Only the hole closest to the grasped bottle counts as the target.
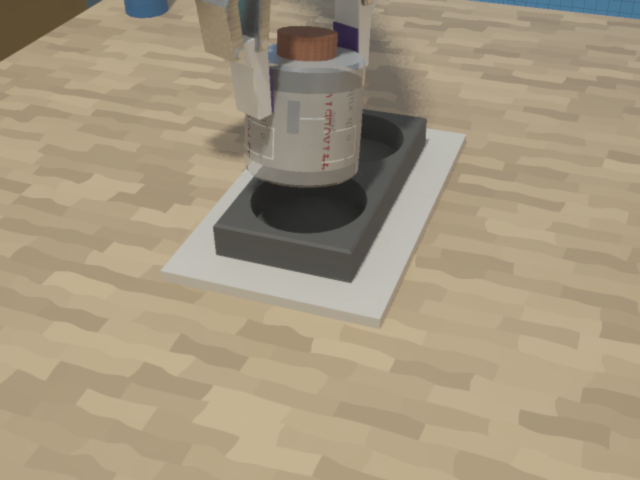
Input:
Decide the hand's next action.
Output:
Swing the grasped bottle's upper end 4.6° to the left and 10.9° toward the viewer, pivoting on its bottom. Shift the grasped bottle 3.6 mm to the right and 3.7 mm toward the viewer. Then push it straight in.

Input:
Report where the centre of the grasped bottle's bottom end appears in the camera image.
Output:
(301, 168)

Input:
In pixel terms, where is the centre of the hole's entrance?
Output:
(308, 199)

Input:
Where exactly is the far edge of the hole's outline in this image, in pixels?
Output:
(307, 169)

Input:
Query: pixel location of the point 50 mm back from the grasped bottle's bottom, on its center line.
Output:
(305, 78)

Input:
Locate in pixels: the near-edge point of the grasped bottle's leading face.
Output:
(302, 187)

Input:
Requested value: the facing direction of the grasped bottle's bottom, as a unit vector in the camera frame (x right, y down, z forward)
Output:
[-0.05, 0.91, 0.41]

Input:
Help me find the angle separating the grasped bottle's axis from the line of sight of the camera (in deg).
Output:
70.2°

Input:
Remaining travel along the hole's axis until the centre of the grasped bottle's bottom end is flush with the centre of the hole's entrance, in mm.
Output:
18.4 mm

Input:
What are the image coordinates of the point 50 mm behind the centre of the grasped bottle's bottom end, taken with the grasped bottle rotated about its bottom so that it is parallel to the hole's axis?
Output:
(297, 85)

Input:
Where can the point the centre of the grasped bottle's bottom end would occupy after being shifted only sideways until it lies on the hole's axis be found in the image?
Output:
(307, 171)
